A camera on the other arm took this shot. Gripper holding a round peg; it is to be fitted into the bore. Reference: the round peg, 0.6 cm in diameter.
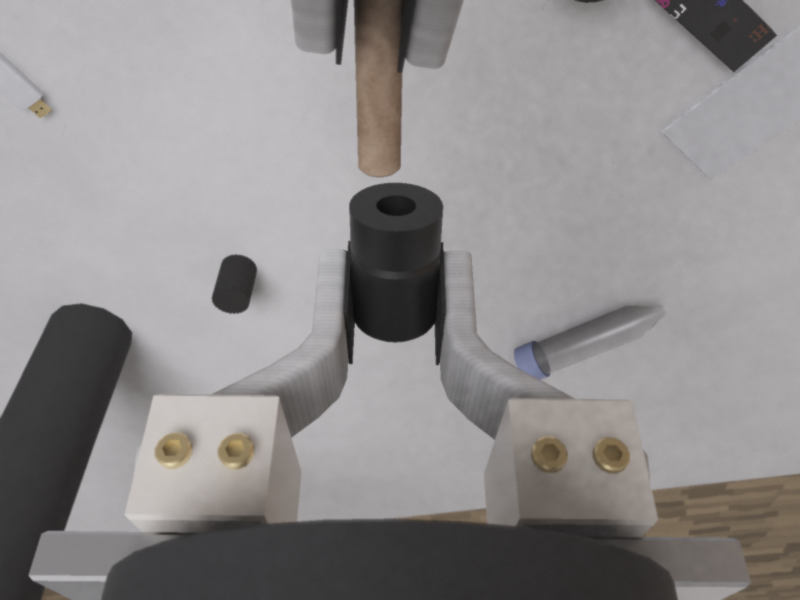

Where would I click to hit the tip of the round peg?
(379, 168)

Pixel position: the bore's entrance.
(396, 205)

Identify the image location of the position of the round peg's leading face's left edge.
(361, 168)

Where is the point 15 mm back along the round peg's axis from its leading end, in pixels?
(378, 61)

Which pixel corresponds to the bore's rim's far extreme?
(396, 195)

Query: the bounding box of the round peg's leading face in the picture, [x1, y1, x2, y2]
[361, 160, 397, 177]

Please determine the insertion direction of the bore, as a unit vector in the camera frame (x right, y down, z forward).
[-0.01, 0.78, 0.63]

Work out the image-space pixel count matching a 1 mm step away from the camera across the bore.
3.2

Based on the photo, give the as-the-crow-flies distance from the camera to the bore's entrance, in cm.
10.5 cm

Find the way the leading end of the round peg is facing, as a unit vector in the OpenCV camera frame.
[-0.02, 0.78, 0.62]

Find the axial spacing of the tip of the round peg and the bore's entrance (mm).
10.1 mm

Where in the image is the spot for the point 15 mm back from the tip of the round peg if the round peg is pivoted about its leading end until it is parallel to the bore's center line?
(378, 61)

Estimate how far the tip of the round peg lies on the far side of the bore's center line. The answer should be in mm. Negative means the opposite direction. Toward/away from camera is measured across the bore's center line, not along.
-7.0

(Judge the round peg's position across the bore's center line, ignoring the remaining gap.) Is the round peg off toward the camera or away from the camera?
toward the camera
